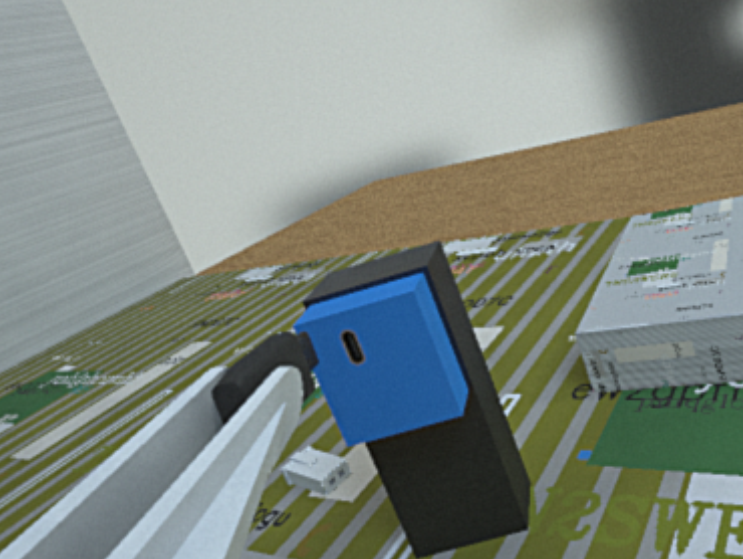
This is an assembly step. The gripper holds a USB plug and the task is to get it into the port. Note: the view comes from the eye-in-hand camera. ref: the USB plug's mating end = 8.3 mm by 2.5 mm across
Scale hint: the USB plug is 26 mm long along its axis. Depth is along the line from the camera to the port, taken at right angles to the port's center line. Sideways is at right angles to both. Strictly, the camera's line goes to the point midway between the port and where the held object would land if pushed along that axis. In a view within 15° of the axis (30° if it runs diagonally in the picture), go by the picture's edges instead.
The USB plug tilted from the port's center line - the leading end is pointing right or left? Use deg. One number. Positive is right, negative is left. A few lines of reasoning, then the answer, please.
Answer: Leading end at (309, 348)
10 mm back along its center line: (284, 370)
If it were straight, that would be at (289, 374)
The difference has a component of 6.1 px left
At about 5.1 px/mm, that's 6.1 / 5.1 = 1.2 mm
Its rear end leans asin(1.2 / 10) = 7° that way, so its leading end points right
Final answer: 7
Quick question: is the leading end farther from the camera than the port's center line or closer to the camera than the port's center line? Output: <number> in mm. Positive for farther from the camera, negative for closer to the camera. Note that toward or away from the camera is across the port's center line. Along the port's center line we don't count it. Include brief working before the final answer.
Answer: Leading end at (309, 348), port at (352, 347)
Gap along the axis ≈ 17.5 mm
Pushed straight in, it lands at (337, 311)
Its miss has a component of 22.3 px closer to the camera
Scale that way ≈ 3.68 px/mm
Offset = 22.3 / 3.68 = 6.1 mm
Final answer: -6.1
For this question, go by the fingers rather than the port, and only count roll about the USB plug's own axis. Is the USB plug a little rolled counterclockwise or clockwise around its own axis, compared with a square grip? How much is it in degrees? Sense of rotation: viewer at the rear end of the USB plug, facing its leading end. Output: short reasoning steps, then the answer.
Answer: Across its leading end, its midline runs from (302, 331) to (315, 365)
Square in the fingers, that would run from (308, 330) to (310, 366)
So it's rolled about 17° counterclockwise
Final answer: counterclockwise, 17°
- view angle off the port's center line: 34°
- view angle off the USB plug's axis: 37°
